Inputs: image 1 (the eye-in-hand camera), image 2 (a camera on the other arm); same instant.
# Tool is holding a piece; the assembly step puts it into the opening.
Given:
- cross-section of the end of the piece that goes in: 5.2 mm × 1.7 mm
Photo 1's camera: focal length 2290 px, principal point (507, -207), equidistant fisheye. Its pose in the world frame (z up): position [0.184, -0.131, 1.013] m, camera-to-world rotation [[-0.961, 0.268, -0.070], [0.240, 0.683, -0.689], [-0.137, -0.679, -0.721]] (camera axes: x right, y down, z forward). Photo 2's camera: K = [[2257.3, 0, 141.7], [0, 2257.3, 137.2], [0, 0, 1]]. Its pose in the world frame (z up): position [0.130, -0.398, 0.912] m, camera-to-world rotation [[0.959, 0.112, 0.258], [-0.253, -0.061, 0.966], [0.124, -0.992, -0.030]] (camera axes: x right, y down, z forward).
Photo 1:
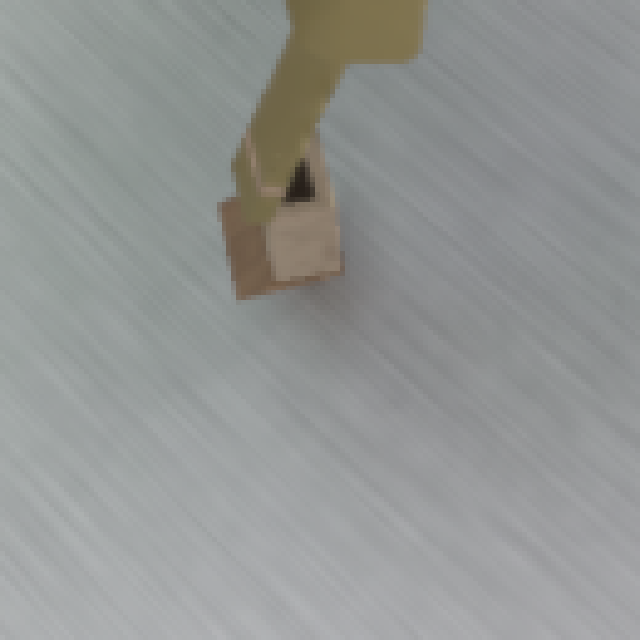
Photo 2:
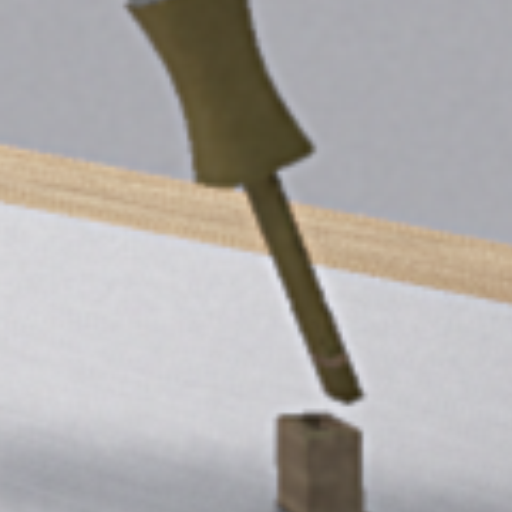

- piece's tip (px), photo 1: (249, 195)
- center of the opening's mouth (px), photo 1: (291, 168)
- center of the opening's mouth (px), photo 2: (317, 421)
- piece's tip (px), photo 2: (345, 397)
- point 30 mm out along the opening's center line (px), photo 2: (308, 55)
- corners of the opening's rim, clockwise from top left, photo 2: (292, 415), (320, 413), (344, 426), (315, 428)
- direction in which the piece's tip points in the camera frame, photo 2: [0.37, 0.92, 0.15]
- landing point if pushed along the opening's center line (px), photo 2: (345, 412)
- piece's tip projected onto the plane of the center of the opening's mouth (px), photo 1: (250, 206)

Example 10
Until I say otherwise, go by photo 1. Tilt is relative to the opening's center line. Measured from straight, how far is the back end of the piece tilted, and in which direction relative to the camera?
2°, away from the camera

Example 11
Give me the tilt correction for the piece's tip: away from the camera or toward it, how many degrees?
Away from the camera, 2°

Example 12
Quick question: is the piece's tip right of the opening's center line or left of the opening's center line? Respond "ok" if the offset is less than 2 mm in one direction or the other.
left

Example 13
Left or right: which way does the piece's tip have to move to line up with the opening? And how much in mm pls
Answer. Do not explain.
right, 3.1 mm

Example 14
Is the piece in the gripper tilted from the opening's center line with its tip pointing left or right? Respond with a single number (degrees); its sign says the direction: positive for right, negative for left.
-20

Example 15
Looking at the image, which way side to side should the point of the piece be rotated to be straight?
Right

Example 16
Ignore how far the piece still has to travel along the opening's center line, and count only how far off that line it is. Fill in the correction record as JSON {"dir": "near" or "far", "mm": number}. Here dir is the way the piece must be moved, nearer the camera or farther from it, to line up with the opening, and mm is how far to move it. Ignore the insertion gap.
{"dir": "far", "mm": 2.9}

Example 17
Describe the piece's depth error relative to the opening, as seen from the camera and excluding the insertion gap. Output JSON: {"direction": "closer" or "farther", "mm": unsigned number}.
{"direction": "closer", "mm": 2.9}
